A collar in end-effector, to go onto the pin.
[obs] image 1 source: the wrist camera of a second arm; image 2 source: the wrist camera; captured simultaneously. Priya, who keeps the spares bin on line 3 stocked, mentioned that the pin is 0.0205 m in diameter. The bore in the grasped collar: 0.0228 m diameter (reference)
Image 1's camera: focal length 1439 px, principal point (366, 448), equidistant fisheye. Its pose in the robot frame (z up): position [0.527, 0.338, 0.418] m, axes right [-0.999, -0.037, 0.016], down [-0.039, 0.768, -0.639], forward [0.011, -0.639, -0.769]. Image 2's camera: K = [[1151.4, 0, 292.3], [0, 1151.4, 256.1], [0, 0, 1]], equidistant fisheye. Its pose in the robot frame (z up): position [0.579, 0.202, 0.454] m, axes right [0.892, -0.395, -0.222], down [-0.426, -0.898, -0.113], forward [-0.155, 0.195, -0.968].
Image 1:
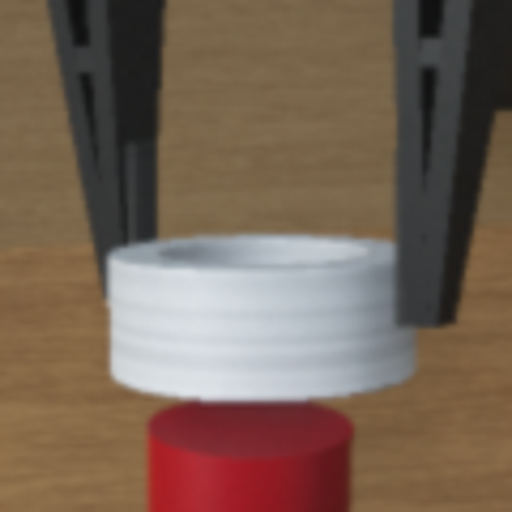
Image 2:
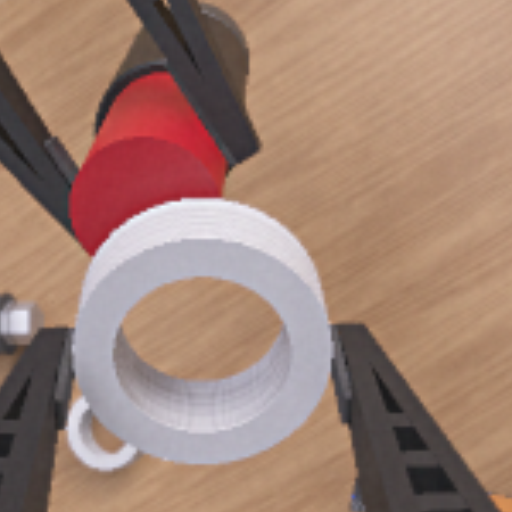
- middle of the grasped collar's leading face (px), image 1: (263, 369)
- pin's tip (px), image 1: (250, 424)
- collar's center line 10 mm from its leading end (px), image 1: (263, 278)
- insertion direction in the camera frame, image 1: [-0.03, 0.95, 0.32]
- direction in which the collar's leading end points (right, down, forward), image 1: [0.00, 0.97, 0.25]
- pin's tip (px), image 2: (144, 210)
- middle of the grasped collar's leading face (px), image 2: (201, 310)
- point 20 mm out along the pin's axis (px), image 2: (127, 267)
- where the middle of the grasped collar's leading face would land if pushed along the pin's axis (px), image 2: (202, 306)
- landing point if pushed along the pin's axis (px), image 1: (263, 381)
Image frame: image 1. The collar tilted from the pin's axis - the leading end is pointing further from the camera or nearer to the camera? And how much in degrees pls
nearer, 4.1°
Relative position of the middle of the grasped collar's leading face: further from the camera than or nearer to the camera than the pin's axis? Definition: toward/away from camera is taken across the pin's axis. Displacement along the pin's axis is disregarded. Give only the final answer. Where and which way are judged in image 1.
further
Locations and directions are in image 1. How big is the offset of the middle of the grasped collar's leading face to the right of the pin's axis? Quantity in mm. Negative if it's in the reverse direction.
+1.4
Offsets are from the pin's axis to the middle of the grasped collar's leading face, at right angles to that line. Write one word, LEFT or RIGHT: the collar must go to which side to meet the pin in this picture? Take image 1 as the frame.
LEFT
